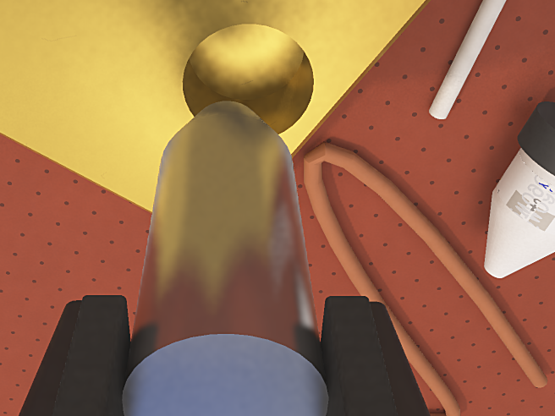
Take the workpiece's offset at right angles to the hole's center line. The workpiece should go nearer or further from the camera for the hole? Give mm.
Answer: Nearer, 6 mm.
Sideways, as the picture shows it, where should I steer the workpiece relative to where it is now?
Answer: Further right
